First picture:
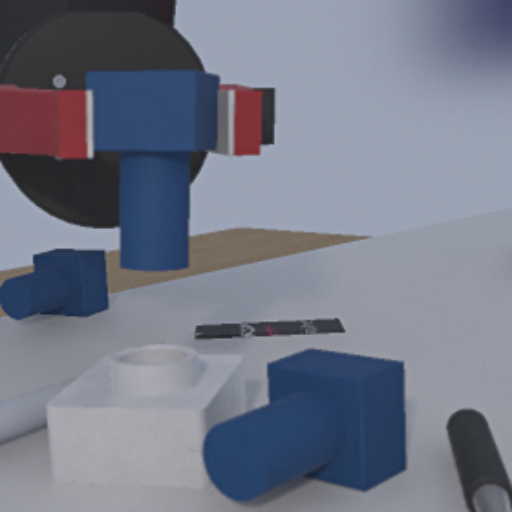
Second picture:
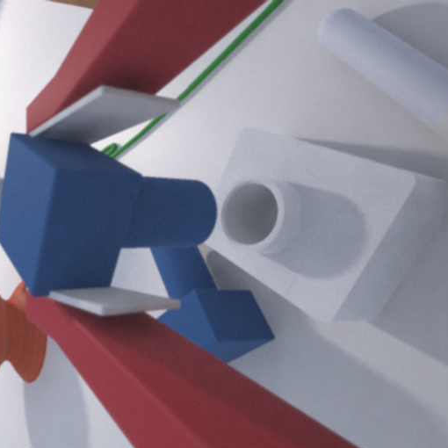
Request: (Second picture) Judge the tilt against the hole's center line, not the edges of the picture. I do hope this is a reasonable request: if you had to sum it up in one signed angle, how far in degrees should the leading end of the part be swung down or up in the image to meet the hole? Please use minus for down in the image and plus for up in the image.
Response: -4.0°

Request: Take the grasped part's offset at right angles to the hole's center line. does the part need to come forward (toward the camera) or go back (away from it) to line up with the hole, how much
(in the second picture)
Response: back, 1.4 mm

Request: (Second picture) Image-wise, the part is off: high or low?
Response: Low

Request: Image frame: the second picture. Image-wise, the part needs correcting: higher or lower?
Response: Higher
